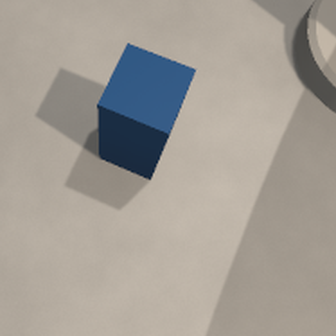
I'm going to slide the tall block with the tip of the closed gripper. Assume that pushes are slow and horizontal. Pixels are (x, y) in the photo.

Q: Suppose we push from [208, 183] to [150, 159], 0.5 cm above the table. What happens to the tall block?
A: It slides, and turns clockwise by about 25° (seen from above).

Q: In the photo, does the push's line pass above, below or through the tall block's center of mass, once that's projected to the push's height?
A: Below it

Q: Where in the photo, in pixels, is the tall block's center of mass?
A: [140, 120]
